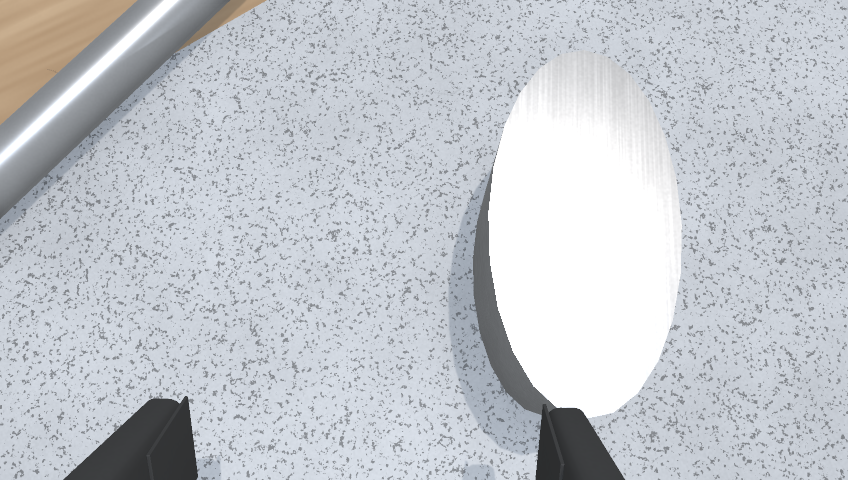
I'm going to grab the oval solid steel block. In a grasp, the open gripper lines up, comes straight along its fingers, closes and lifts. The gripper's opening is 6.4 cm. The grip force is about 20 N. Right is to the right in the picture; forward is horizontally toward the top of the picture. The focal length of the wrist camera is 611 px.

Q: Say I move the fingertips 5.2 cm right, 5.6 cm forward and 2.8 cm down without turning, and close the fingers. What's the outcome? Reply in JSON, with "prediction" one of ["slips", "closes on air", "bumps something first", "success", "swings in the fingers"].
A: {"prediction": "success"}

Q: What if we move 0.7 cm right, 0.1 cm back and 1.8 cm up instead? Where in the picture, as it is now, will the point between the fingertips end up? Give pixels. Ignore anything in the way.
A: (402, 454)

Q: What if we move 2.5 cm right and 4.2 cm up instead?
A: (547, 458)
